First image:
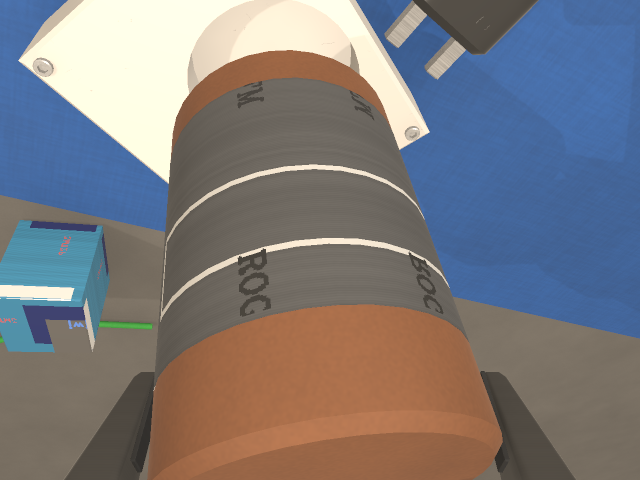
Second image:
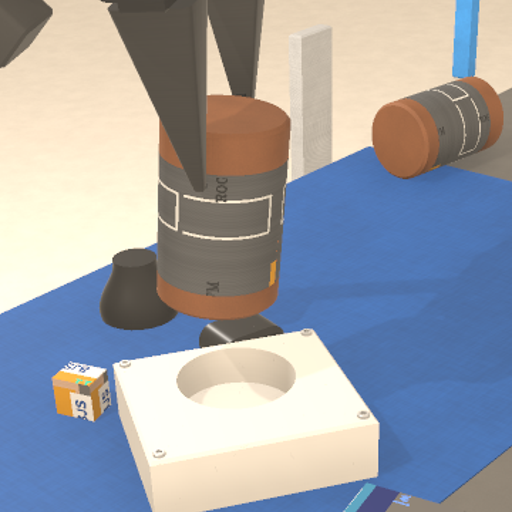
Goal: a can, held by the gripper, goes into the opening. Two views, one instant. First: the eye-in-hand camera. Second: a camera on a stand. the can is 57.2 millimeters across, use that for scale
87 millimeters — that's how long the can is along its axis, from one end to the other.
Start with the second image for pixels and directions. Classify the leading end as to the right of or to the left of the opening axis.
Left
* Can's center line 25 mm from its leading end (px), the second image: (219,245)
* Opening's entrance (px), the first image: (275,87)
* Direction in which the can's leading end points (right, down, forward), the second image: [-0.04, 0.85, 0.53]
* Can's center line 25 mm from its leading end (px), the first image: (292,211)
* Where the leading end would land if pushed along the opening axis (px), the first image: (275,67)
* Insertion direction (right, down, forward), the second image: [0.06, 0.85, 0.53]
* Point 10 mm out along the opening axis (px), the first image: (276,102)
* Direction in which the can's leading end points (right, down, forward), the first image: [-0.14, -0.77, 0.63]
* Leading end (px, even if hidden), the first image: (282,144)
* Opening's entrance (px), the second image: (236,377)
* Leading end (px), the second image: (217,293)

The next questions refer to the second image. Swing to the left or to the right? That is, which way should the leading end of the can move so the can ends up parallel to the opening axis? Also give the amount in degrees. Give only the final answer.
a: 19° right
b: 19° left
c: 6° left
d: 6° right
d

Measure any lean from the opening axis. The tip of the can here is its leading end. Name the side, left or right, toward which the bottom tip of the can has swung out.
left
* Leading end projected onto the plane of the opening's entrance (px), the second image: (222,374)
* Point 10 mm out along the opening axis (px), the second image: (235,359)
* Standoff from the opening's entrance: 44 mm

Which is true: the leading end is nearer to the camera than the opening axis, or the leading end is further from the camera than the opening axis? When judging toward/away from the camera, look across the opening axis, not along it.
Further

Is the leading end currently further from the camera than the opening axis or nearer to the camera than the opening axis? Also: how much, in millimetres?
3 mm further

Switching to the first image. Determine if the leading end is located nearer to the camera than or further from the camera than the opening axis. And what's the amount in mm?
7 mm nearer

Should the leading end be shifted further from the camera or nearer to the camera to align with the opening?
Further
